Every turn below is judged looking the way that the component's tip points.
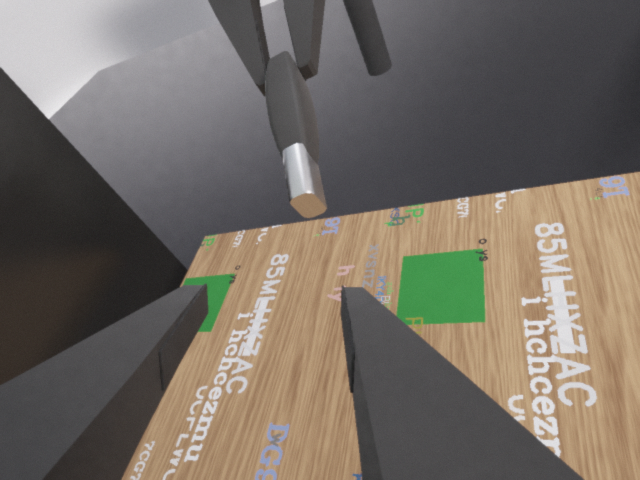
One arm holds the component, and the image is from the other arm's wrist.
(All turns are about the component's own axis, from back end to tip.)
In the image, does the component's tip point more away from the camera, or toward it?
Toward
